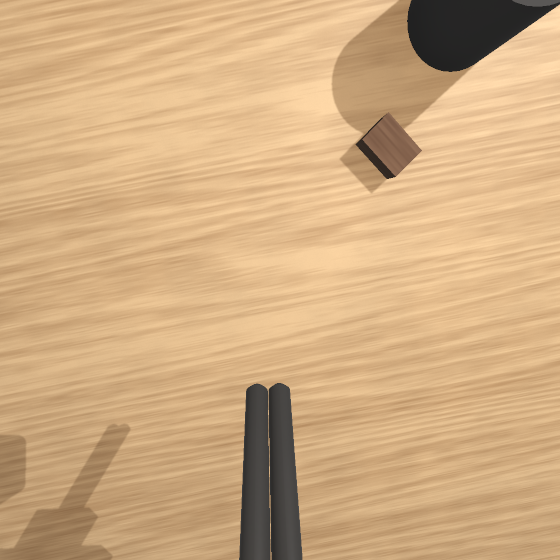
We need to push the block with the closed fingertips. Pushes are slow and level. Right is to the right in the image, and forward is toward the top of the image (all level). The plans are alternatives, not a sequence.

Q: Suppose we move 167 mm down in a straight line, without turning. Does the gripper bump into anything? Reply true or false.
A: true

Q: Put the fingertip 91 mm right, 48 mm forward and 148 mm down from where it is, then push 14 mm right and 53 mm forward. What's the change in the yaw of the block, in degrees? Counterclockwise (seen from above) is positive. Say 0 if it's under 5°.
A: 22

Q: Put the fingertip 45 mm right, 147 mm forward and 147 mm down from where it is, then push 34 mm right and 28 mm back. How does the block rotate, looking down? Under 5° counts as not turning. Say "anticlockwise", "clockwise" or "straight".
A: straight

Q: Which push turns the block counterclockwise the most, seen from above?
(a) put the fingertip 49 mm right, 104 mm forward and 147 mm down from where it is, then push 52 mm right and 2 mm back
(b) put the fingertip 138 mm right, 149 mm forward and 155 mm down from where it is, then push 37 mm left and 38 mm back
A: (a)

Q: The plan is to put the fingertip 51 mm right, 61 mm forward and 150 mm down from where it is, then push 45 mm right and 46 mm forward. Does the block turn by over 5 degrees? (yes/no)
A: yes

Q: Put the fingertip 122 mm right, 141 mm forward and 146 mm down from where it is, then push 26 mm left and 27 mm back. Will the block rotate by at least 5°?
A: No.

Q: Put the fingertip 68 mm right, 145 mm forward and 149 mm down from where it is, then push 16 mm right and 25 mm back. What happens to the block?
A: It slides along with almost no turn.
